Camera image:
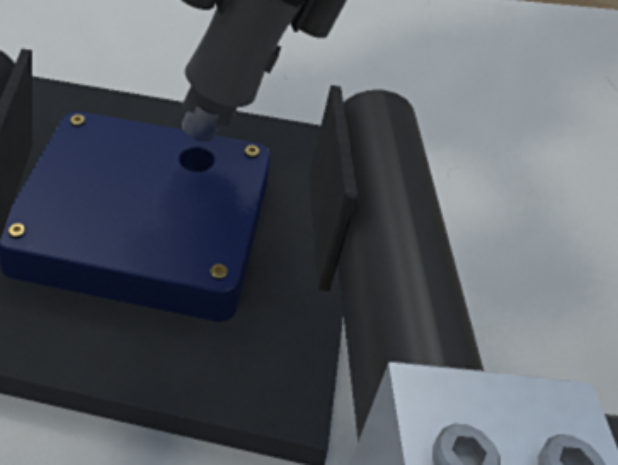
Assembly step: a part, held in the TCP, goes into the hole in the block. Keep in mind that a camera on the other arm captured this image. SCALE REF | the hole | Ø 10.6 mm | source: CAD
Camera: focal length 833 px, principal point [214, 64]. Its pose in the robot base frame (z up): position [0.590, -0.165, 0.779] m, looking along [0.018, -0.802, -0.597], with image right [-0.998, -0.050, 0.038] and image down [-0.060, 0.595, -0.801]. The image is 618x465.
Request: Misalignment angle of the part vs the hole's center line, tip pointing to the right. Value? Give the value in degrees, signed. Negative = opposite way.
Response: -19
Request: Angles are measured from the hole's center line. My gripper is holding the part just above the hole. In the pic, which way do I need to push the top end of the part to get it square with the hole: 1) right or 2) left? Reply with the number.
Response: 2
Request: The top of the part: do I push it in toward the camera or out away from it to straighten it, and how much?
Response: In toward the camera, 5 degrees
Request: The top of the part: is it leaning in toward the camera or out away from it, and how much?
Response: Out away from the camera, 5 degrees
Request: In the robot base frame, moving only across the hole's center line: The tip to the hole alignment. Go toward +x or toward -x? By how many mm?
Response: 0.0 mm
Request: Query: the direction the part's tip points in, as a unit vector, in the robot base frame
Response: [0.33, 0.10, -0.94]
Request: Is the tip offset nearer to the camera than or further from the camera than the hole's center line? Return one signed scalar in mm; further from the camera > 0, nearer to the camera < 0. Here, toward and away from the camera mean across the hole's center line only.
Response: -0.1
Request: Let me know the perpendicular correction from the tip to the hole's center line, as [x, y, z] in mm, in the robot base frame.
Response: [0.0, -0.1, 0.0]
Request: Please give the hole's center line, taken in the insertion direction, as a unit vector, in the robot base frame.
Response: [0.00, 0.00, -1.00]
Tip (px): [197, 130]
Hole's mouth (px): [196, 158]
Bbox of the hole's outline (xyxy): [179, 147, 214, 171]
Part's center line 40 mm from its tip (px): [251, 18]
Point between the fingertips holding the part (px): [252, 8]
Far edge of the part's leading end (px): [197, 120]
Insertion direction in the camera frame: [-0.04, 0.80, 0.60]
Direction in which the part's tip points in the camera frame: [-0.37, 0.79, 0.49]
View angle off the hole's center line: 47°
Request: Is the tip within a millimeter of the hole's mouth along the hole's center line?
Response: No
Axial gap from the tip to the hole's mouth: 11.4 mm
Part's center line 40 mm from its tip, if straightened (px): [201, 15]
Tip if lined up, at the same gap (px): [197, 130]
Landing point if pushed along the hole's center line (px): [196, 159]
